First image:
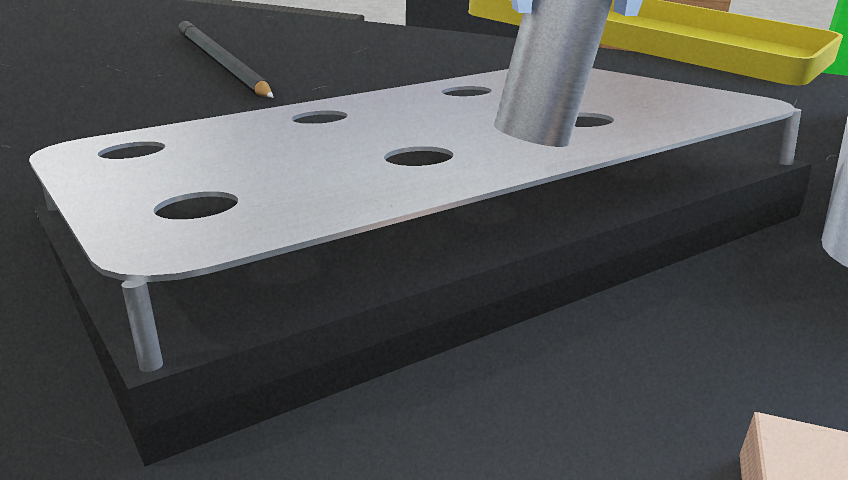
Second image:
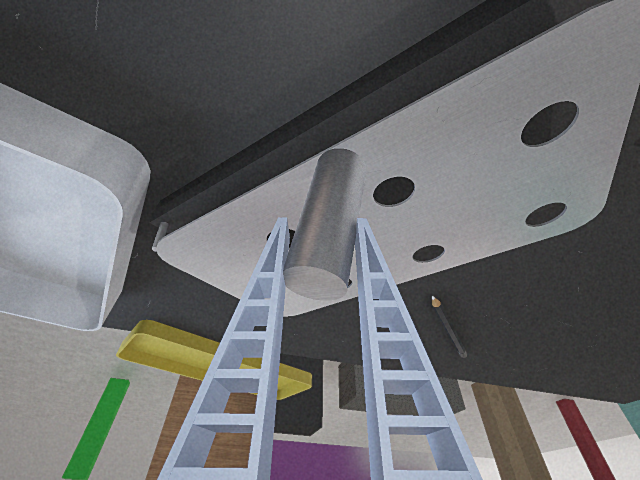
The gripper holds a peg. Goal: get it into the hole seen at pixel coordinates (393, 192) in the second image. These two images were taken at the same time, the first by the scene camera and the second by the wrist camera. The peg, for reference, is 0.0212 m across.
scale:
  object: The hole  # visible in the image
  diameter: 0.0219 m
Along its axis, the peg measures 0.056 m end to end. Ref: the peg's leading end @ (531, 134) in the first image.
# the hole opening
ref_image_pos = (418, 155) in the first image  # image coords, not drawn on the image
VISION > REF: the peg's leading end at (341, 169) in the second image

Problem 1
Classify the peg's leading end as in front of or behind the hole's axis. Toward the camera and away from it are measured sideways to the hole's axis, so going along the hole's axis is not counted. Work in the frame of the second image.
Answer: In front
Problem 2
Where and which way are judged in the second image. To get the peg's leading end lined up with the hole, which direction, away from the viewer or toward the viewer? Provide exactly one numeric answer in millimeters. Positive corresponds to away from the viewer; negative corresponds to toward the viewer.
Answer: 35.0
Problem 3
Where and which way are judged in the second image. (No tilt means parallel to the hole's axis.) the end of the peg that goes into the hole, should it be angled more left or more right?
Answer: left
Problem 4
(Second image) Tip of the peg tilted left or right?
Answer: Right
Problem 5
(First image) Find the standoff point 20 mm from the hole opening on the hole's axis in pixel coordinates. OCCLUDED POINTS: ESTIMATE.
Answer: (416, 92)
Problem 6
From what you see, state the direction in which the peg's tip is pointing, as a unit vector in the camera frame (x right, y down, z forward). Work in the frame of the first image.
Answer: [-0.22, 0.91, 0.36]
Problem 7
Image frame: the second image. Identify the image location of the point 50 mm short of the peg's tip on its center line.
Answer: (317, 269)
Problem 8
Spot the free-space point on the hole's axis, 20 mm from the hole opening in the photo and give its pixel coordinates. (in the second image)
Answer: (402, 221)
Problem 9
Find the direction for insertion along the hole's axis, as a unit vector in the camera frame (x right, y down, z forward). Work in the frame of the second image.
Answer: [-0.06, -0.80, 0.60]
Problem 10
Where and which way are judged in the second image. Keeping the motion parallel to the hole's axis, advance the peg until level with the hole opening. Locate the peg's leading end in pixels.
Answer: (338, 151)
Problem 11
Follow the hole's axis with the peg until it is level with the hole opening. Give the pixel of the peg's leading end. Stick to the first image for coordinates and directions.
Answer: (530, 177)
